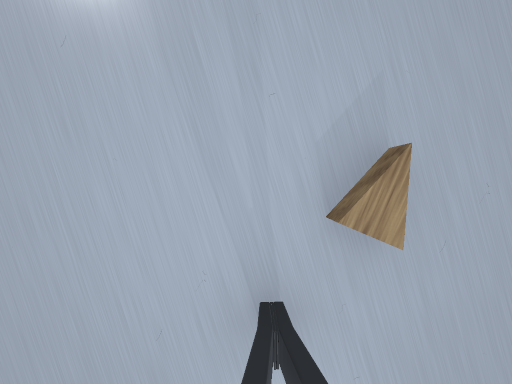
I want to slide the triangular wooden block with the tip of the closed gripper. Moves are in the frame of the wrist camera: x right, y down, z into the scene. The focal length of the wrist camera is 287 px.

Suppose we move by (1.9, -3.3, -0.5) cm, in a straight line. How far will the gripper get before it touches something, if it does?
All the way

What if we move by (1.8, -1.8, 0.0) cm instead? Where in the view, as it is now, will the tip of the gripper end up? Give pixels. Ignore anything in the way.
(307, 283)
